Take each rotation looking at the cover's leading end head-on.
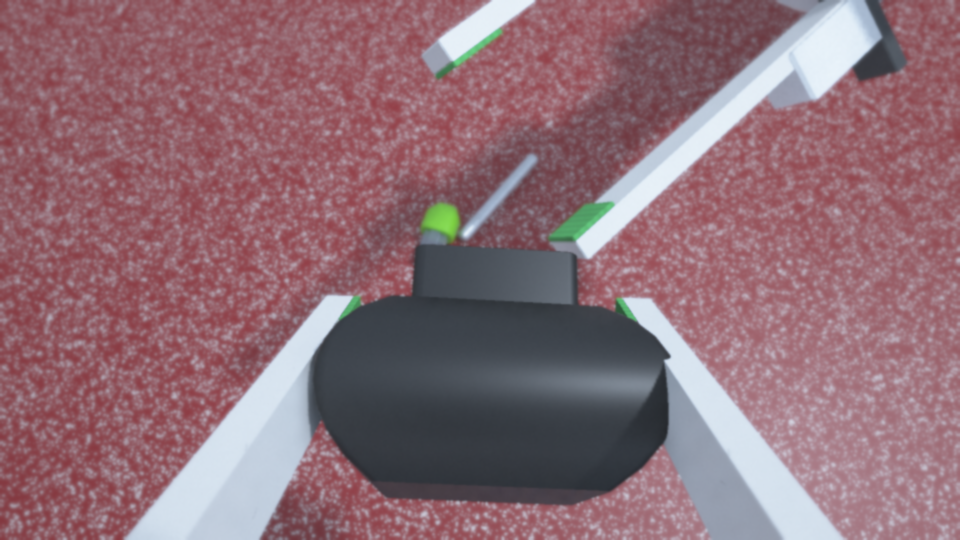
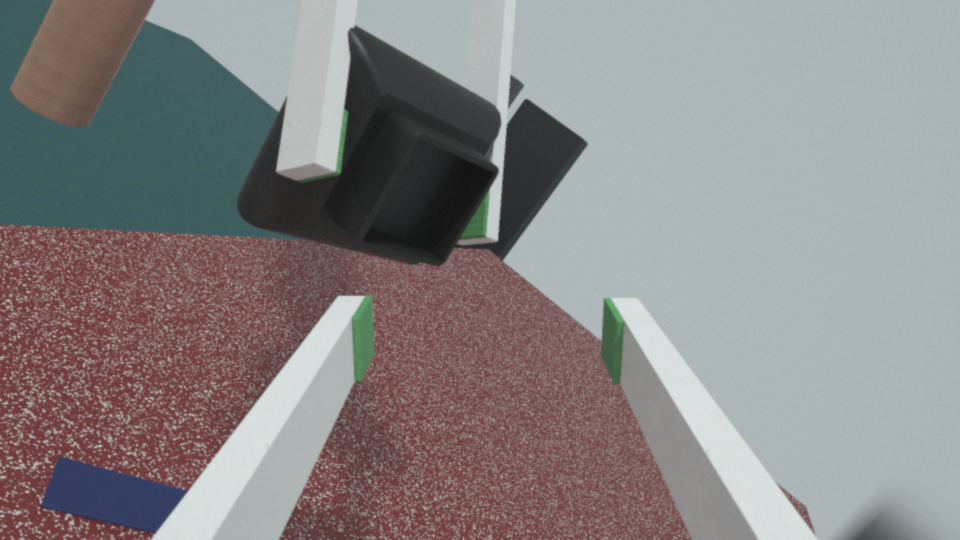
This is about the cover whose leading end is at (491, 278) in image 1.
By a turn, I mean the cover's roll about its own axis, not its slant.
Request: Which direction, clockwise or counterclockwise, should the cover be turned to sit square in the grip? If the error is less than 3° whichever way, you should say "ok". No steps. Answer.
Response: Clockwise
